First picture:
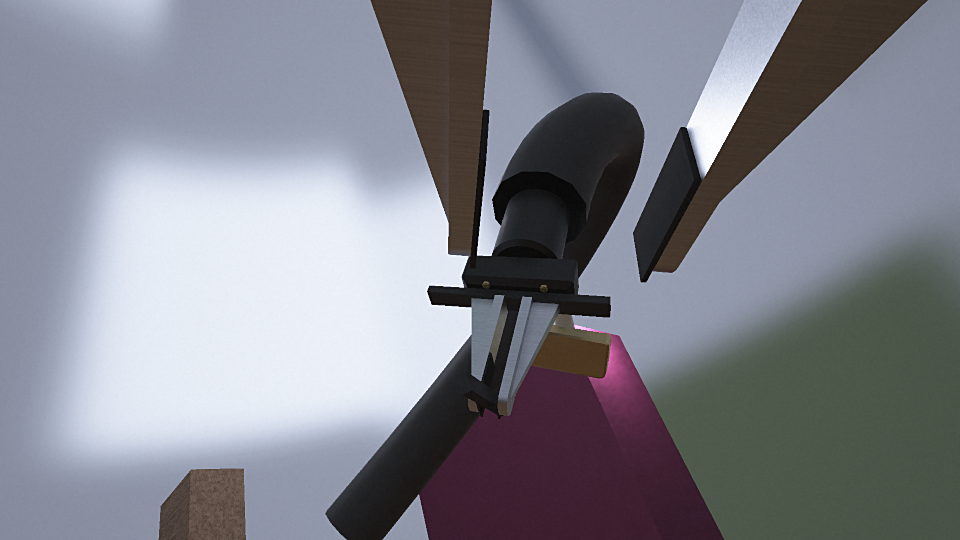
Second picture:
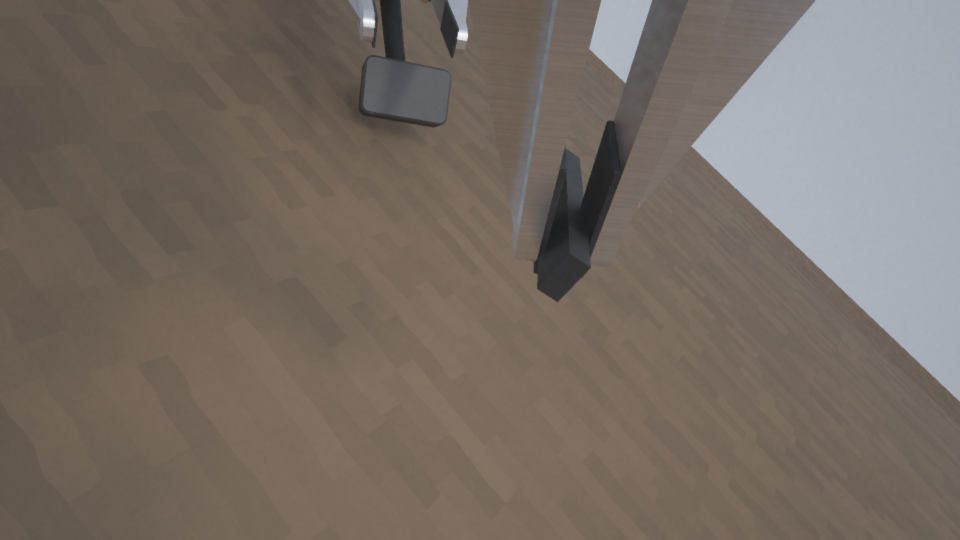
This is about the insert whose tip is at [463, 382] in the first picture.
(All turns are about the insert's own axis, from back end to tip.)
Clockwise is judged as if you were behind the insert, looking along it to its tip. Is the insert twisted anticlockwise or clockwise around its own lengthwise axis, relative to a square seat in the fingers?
clockwise
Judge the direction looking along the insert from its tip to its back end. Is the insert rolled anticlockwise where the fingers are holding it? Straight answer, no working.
yes
